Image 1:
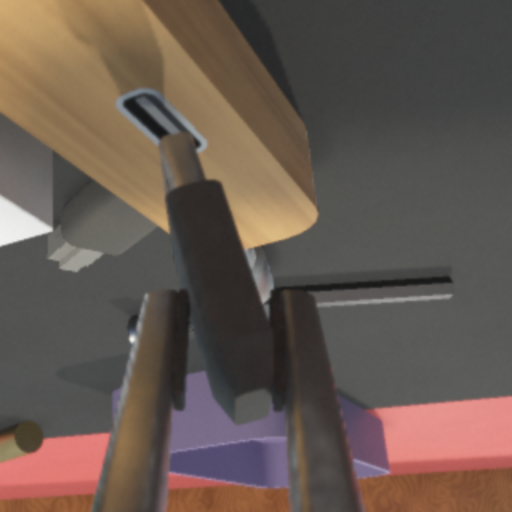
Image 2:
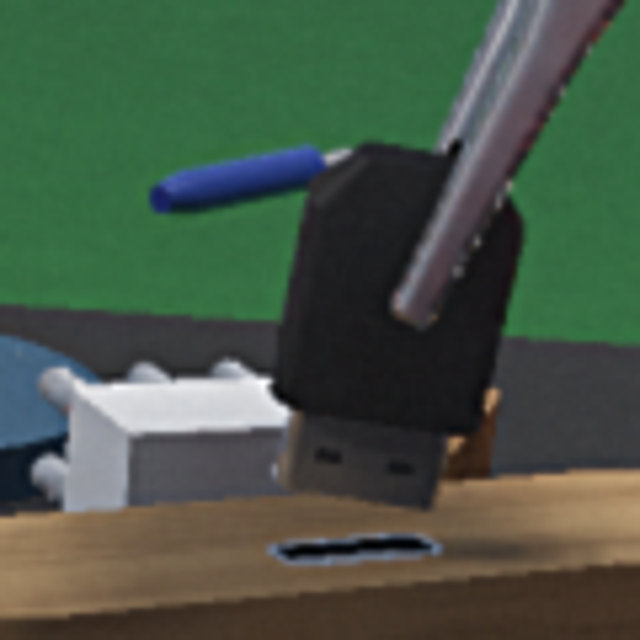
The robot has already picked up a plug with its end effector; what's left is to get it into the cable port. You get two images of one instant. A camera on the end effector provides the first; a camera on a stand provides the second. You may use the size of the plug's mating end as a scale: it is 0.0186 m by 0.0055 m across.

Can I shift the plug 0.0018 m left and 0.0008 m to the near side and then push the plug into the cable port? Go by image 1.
Not yet. Swing the plug's tail end 11.3° left and 5.4° to the far side, pivoting on its tip. Twist it 26.3° counterclockwise, as seen from its tail end. Then make that move, and slide it straight in.

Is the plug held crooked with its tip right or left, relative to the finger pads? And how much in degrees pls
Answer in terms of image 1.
16.6° left
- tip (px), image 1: (177,168)
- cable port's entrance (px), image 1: (163,125)
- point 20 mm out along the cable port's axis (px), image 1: (170,234)
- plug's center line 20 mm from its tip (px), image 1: (210,273)
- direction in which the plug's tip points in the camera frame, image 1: [-0.27, -0.87, 0.40]
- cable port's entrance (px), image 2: (355,549)
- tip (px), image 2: (355,489)
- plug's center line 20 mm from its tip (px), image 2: (389,336)
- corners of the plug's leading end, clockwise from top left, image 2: (275,465), (435,490), (436,514), (274,488)
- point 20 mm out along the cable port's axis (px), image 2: (372,383)
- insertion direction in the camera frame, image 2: [-0.12, 0.95, 0.28]
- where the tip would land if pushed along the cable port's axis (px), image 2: (349,554)
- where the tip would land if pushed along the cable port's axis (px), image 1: (175,127)
